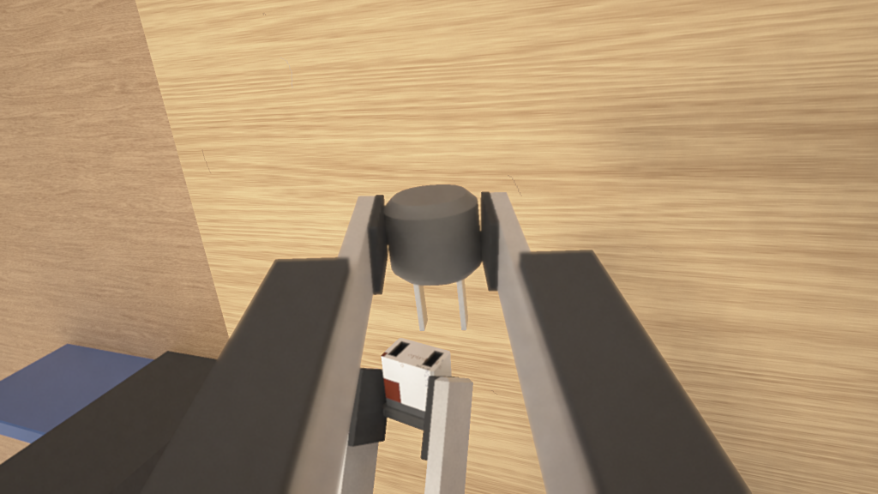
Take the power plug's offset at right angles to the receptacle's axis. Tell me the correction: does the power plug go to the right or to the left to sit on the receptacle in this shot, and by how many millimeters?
To the left, 10 millimeters
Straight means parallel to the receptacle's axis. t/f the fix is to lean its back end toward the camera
true
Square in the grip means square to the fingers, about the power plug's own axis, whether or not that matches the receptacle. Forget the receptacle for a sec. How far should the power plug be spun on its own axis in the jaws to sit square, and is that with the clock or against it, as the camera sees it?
9 degrees against the clock
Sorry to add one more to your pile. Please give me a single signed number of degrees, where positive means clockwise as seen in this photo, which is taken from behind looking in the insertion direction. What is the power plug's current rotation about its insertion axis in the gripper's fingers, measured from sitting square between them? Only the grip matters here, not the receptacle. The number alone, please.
9
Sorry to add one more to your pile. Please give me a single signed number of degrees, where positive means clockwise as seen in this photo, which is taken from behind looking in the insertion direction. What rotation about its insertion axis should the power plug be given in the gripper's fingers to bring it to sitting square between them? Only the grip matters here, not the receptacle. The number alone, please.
-9
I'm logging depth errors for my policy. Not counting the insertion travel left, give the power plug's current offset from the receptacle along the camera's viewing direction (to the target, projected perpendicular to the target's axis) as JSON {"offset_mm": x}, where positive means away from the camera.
{"offset_mm": -3}
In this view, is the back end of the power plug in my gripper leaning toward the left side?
Yes
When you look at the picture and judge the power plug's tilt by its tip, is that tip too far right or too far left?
The tip is too far right.
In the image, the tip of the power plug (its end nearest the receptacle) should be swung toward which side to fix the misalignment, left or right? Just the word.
left
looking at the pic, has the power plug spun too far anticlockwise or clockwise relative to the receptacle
anticlockwise
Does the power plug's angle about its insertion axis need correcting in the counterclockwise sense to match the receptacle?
No.
